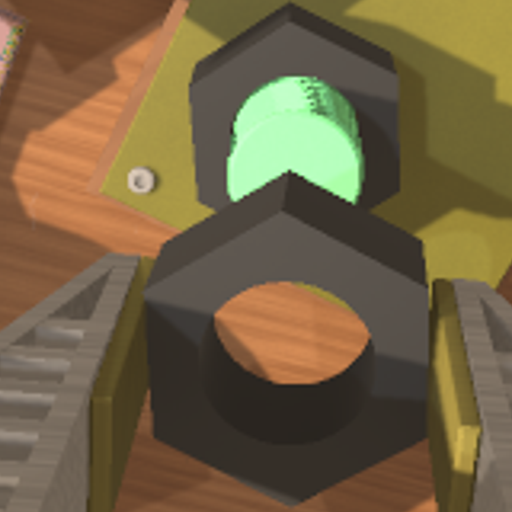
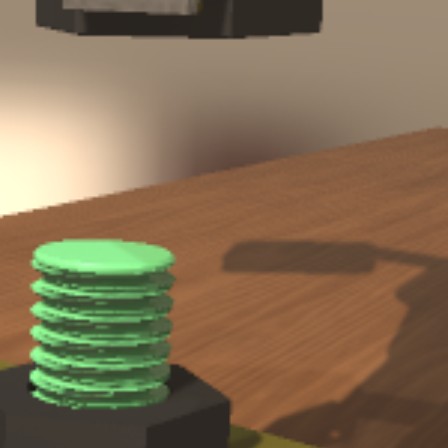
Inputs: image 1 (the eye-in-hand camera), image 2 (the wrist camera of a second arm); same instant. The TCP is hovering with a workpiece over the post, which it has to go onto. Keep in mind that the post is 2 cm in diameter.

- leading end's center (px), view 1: [293, 310]
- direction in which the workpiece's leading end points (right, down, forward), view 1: [0.09, -0.35, 0.93]

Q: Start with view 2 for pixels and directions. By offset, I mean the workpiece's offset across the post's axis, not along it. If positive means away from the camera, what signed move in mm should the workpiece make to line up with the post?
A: +2.0 mm

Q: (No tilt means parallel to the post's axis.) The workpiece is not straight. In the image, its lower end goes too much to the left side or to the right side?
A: right

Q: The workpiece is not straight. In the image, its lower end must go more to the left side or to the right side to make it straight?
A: left
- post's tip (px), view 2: [104, 251]
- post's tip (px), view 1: [295, 177]
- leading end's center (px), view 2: [175, 29]
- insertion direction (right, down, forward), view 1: [0.05, -0.37, 0.93]
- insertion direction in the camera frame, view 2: [-0.04, 0.96, 0.29]
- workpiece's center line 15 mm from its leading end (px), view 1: [287, 358]

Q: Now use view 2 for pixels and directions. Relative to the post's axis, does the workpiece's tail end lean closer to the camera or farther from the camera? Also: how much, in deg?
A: closer, 2°

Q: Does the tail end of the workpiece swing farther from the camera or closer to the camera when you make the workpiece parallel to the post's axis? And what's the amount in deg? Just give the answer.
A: farther, 2°
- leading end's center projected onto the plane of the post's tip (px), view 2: [164, 256]
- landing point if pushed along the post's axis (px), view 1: [293, 232]
